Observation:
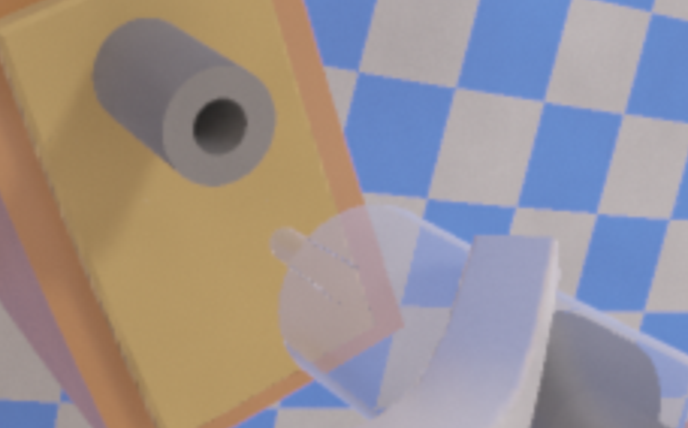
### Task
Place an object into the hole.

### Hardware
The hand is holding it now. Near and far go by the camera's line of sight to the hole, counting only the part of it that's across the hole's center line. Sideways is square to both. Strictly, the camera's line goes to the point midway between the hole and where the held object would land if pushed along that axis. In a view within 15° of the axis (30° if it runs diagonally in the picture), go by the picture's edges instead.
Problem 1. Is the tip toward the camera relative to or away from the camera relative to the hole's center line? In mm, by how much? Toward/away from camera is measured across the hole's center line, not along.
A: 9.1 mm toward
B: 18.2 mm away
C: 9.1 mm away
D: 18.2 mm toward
C
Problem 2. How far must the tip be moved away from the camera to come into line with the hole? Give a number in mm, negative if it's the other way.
-9.1
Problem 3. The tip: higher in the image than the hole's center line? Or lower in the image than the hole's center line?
lower
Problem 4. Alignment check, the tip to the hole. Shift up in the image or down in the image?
up
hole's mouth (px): (220, 126)
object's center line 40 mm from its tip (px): (509, 388)
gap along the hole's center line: 9.7 mm
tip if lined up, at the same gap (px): (258, 154)
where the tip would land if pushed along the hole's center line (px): (244, 211)
